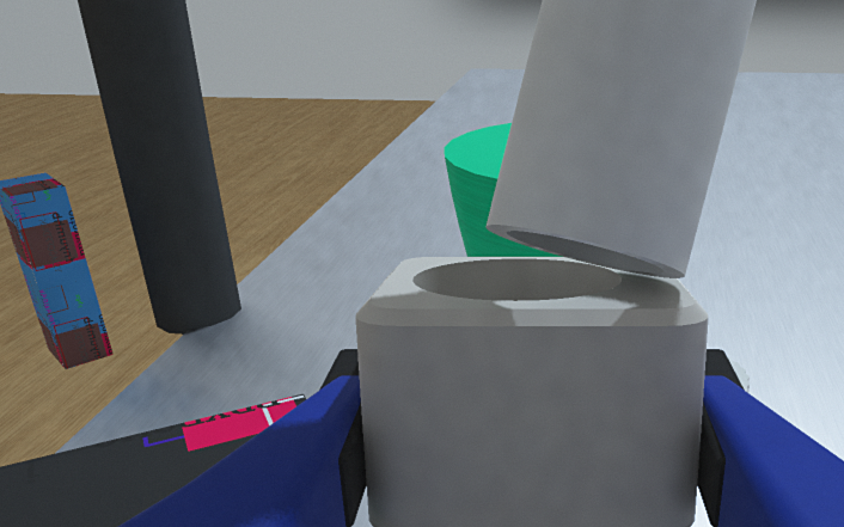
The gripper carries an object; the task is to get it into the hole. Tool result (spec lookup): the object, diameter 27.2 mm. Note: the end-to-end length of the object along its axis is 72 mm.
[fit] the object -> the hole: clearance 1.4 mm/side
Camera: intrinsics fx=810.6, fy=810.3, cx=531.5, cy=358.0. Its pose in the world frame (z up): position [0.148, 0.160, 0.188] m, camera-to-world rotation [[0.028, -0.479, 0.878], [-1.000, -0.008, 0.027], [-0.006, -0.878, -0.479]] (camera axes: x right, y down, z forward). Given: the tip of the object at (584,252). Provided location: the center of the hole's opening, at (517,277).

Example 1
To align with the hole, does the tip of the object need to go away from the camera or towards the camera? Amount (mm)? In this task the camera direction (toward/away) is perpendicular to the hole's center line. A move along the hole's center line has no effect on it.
7 mm away
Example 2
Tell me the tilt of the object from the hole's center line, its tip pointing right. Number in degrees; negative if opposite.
-14
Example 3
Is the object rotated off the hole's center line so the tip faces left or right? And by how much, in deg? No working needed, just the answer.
14° left
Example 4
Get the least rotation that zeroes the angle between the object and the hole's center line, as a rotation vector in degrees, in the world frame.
[-14, -15, 3]
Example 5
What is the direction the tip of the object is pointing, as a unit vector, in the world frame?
[-0.44, 0.24, -0.87]
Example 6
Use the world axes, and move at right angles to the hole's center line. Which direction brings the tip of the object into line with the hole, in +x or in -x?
+x
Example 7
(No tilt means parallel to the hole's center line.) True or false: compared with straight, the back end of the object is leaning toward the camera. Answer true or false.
false
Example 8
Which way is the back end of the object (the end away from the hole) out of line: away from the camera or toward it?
Away from the camera
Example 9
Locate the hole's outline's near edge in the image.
(512,300)
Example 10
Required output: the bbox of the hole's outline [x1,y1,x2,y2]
[412, 258, 621, 300]
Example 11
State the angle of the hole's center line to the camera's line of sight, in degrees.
79
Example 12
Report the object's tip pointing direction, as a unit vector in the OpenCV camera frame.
[-0.24, 0.97, 0.04]
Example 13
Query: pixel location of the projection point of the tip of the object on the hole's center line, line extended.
(517,243)
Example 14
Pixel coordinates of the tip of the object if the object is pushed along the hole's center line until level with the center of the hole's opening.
(584,288)
